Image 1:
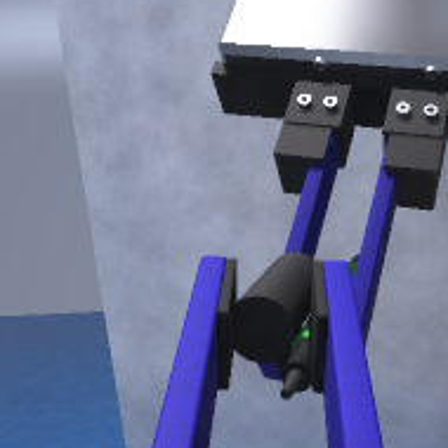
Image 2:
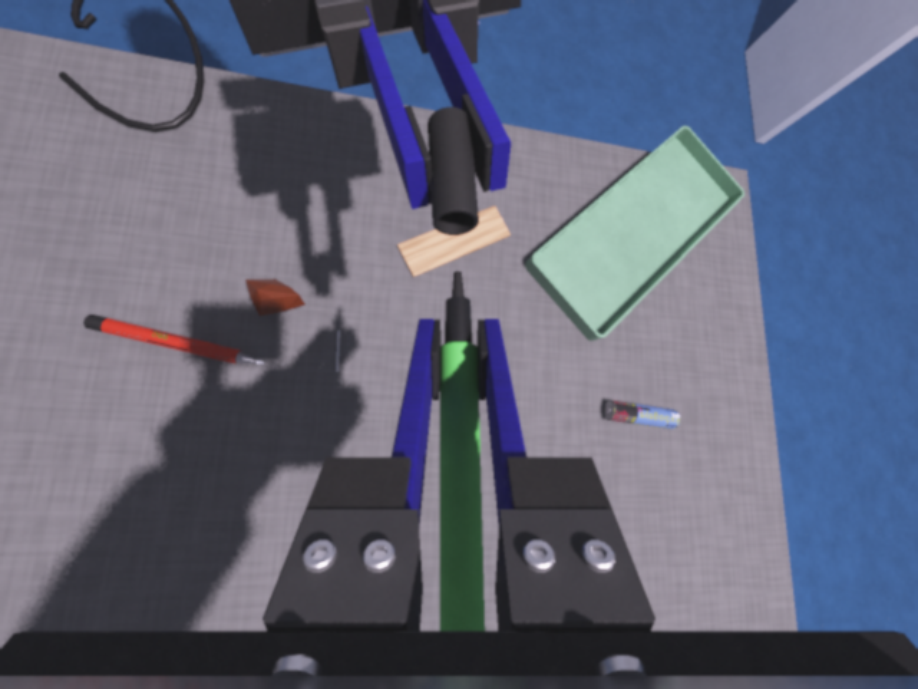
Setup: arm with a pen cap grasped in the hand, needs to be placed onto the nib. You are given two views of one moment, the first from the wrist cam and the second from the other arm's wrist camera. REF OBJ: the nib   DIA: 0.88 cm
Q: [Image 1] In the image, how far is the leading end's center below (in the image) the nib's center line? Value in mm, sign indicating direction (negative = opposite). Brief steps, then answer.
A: Leading end at [296, 279], nib at [285, 394]
Gap along the axis ≈ 0.4 mm
Pushed straight on, it lands at [296, 278]
Its miss has a component of 116.9 px toward the top of the picture
Scale that way ≈ 4.23 px/mm
Offset = 116.9 / 4.23 = 27.6 mm
Answer: -27.6
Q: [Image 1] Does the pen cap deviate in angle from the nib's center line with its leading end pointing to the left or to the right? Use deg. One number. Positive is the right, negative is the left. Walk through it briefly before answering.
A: Leading end at [296, 279]
30 mm back along its center line: [261, 326]
If it were straight, that would be at [253, 325]
The difference has a component of 8.2 px to the right
At about 5.53 px/mm, that's 8.2 / 5.53 = 1.5 mm
Its rear end leans asin(1.5 / 30) = 3° that way, so its leading end points to the left
Answer: -3
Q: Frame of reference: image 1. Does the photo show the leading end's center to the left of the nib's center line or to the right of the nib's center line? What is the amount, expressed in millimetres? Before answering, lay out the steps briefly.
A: Leading end at [296, 279], nib at [285, 394]
Gap along the axis ≈ 0.4 mm
Pushed straight on, it lands at [296, 278]
Its miss has a component of 10.7 px to the right
Scale that way ≈ 4.4 px/mm
Offset = 10.7 / 4.4 = 2.4 mm
Answer: 2.4 mm right
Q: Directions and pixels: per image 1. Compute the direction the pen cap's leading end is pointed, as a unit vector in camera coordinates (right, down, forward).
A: [0.22, -0.31, 0.93]
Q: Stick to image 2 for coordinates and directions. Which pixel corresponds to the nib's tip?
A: [457, 272]
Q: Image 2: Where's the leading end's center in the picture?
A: [455, 223]
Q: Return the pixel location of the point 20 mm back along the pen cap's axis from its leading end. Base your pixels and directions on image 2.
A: [451, 159]
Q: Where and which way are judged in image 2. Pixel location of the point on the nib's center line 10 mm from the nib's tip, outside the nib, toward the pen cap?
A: [457, 245]
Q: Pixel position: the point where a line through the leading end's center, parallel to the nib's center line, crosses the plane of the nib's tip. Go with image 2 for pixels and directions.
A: [455, 225]
